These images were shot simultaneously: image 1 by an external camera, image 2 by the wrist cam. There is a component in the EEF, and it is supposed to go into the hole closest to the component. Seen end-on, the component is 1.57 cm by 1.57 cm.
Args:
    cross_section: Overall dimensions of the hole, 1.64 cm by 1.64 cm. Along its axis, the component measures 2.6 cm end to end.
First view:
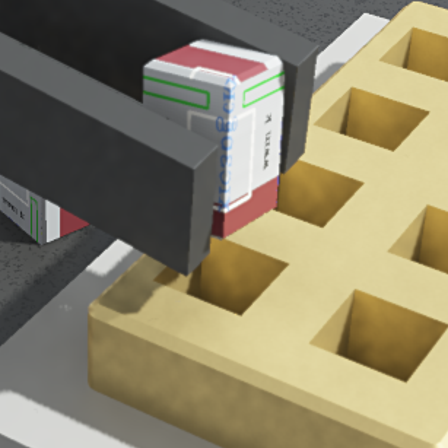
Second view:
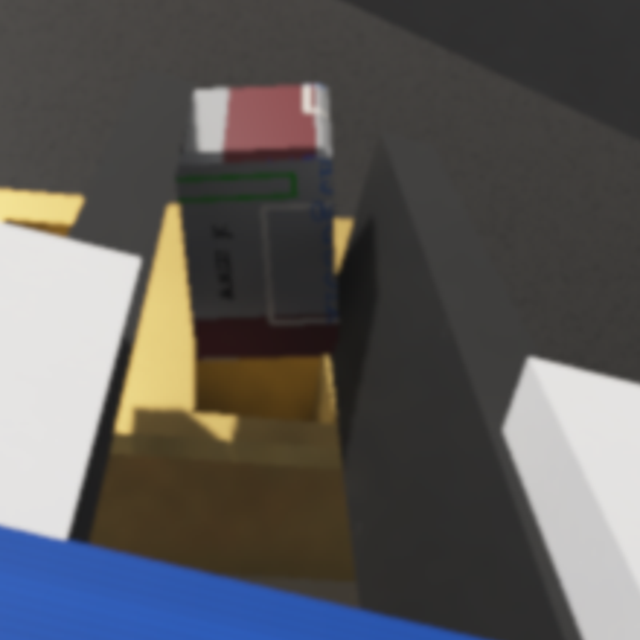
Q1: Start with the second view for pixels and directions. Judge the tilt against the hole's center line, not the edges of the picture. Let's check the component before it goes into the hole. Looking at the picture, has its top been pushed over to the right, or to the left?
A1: Left
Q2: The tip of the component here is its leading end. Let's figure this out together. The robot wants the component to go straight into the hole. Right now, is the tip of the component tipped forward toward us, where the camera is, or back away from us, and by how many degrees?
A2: Back away from us, 8 degrees.
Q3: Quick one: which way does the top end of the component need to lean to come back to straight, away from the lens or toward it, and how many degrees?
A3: Away from the lens, 8°
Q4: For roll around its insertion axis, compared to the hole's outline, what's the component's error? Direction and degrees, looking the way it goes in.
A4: Clockwise 4°
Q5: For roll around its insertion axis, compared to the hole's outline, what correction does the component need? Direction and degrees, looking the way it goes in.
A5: Counterclockwise 4°
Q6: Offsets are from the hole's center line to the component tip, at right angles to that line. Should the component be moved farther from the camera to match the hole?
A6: Yes
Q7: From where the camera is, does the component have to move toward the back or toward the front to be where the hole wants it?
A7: back
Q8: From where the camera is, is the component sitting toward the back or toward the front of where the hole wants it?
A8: front
